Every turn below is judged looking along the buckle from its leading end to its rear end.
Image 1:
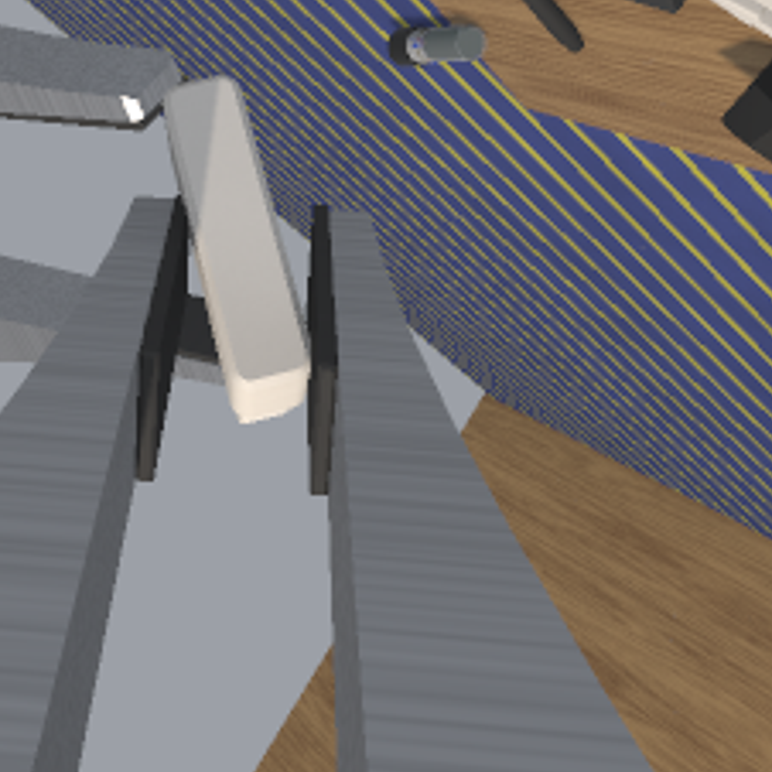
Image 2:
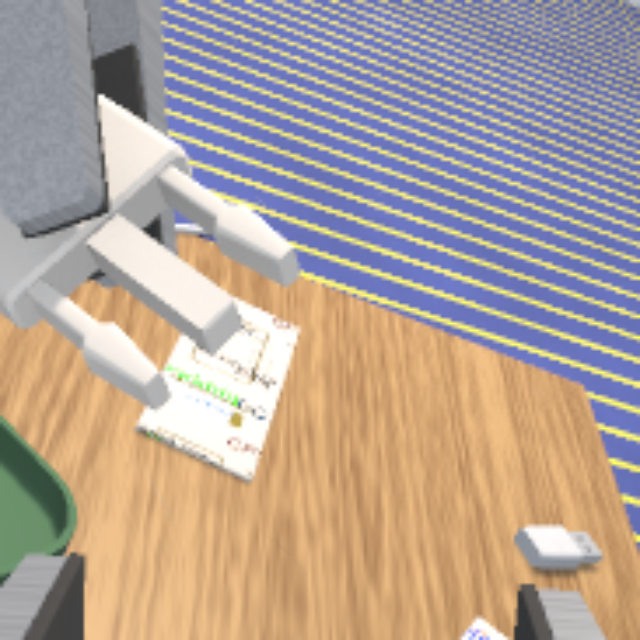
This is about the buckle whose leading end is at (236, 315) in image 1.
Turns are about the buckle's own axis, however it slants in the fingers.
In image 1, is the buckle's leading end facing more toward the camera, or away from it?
Away
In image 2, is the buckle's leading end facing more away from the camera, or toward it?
Toward
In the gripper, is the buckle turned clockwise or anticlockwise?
Clockwise
